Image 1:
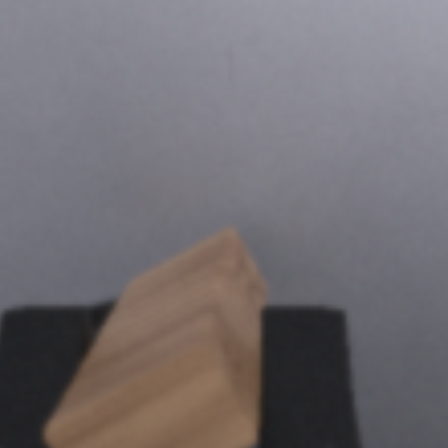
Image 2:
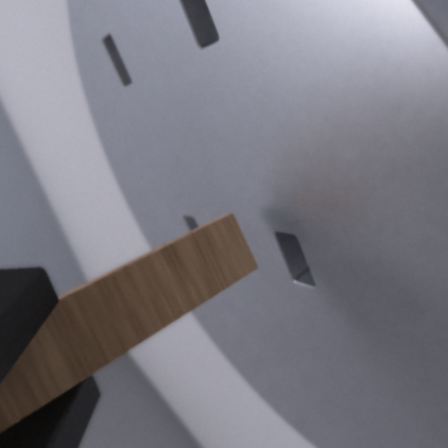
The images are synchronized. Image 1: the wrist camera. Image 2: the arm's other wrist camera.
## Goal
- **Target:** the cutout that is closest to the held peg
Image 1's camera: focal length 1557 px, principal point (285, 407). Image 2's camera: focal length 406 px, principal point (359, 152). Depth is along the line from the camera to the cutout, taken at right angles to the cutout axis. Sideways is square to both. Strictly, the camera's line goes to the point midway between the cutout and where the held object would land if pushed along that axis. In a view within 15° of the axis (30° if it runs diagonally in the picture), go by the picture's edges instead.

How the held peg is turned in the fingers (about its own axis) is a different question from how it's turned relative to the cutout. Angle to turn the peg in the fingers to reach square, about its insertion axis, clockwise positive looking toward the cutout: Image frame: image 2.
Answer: +29°
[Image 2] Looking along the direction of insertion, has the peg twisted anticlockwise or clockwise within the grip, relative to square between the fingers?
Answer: anticlockwise
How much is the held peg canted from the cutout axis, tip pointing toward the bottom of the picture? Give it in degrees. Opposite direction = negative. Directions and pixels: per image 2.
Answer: 3
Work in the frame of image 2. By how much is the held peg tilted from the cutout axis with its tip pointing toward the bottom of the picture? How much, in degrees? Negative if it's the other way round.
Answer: 3
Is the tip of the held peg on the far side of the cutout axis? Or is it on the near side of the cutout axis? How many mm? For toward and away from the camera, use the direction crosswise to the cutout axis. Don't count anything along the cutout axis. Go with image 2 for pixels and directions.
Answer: 0.2 mm to the far side
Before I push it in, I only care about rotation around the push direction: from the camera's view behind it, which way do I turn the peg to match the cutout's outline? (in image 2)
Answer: Clockwise
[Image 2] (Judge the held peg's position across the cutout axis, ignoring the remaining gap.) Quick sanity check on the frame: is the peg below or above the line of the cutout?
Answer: Above
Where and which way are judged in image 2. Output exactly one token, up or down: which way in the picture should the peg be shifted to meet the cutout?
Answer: down
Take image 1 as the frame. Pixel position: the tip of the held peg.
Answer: (197, 286)
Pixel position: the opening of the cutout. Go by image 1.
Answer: (140, 333)
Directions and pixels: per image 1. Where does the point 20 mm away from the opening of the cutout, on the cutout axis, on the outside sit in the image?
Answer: (105, 384)
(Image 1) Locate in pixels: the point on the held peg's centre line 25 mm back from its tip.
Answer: (179, 342)
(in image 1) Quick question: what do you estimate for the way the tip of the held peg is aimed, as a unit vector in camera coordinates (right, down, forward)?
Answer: [0.00, -0.25, 0.97]
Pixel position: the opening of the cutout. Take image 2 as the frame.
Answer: (294, 259)
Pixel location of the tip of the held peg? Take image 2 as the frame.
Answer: (238, 242)
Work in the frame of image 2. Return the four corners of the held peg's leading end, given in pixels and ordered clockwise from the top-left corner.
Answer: (218, 217), (233, 212), (258, 268), (242, 269)
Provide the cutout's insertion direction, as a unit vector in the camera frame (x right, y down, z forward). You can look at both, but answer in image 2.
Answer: [0.63, -0.39, 0.67]
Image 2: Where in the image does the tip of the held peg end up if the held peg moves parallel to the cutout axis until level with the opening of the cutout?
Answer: (268, 222)
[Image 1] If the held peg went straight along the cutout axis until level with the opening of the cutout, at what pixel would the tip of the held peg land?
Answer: (206, 271)
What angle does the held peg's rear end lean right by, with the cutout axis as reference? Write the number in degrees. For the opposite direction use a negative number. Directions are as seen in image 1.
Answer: 3
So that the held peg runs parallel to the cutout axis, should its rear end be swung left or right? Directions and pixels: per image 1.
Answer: left
